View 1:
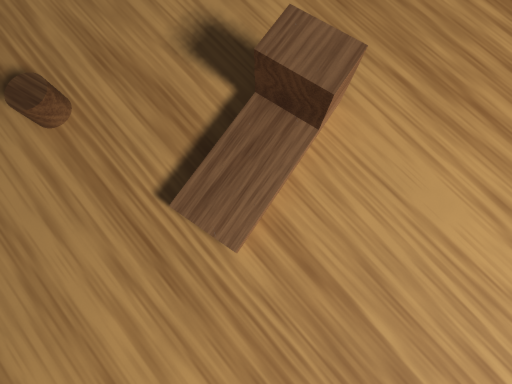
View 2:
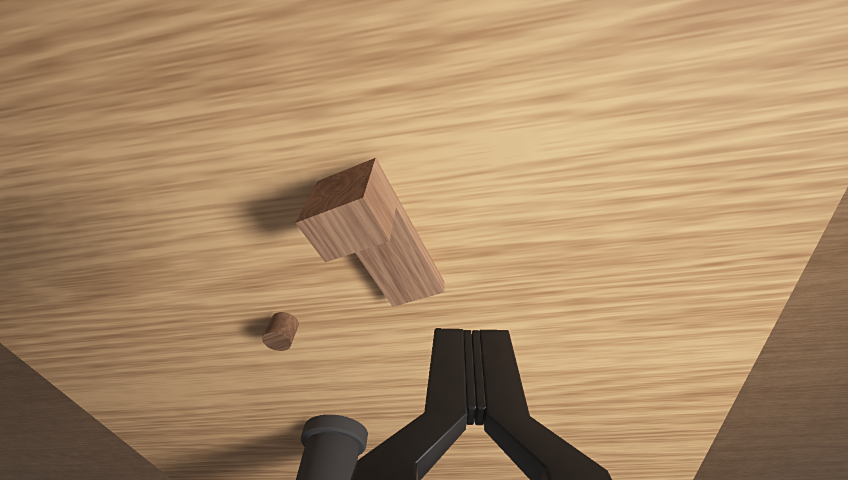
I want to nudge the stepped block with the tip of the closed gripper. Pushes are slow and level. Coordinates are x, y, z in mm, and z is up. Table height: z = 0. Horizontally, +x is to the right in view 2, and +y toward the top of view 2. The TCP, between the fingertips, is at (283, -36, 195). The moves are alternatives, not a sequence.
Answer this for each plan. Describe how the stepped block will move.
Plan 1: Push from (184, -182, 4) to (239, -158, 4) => It slides, and turns counterclockwise by about 30° (seen from above).
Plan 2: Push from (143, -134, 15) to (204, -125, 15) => It slides along with almost no turn.
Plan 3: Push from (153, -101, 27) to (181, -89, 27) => It slides, and turns clockwise by about 15° (seen from above).
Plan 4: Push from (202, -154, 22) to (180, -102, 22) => It slides, and turns clockwise by about 20° (seen from above).
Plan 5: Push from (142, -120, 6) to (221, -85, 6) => It slides, and turns clockwise by about 50° (seen from above).
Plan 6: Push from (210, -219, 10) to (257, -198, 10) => It slides, and turns counterclockwise by about 20° (seen from above).
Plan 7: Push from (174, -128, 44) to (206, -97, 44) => It slides, and turns clockwise by about 30° (seen from above).
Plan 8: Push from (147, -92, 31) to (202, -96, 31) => It slides, and turns clockwise by about 20° (seen from above).
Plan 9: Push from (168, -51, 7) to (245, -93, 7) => It slides, and turns clockwise by about 25° (seen from above).
